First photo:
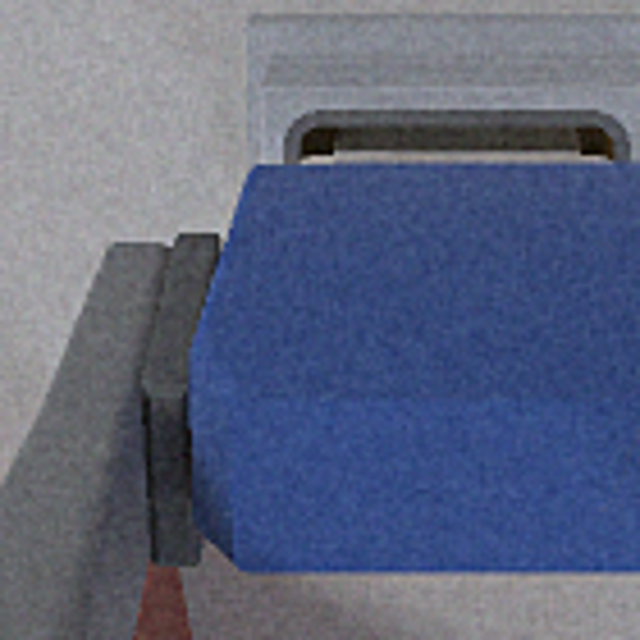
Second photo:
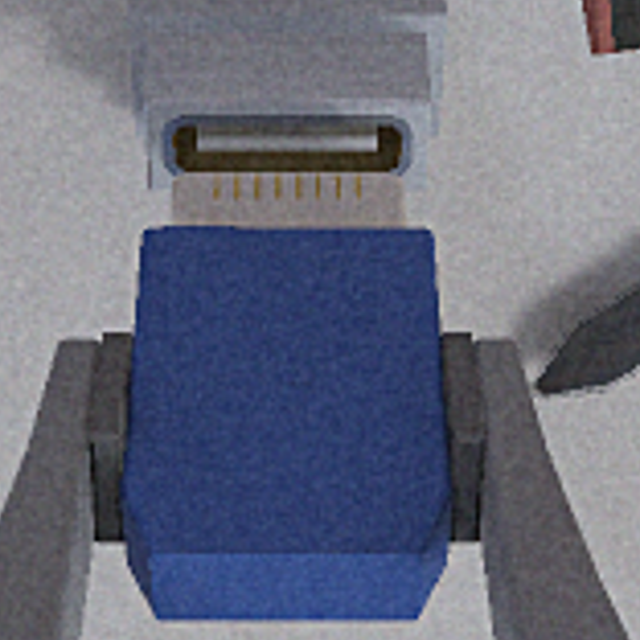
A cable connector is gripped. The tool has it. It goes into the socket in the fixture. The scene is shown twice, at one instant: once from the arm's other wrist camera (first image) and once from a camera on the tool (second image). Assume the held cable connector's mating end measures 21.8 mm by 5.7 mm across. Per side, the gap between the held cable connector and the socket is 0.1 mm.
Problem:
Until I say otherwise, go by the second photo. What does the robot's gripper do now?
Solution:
It's lined up and straight, so push it straight in.
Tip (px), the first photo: (456, 195)
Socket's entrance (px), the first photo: (456, 166)
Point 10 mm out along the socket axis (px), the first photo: (456, 208)
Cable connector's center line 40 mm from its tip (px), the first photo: (457, 426)
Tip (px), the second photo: (287, 194)
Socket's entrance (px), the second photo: (287, 148)
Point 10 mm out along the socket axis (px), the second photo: (287, 216)
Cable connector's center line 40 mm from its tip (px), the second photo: (287, 516)
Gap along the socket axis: 7.0 mm
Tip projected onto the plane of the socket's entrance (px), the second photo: (287, 148)
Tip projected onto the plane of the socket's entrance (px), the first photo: (456, 167)
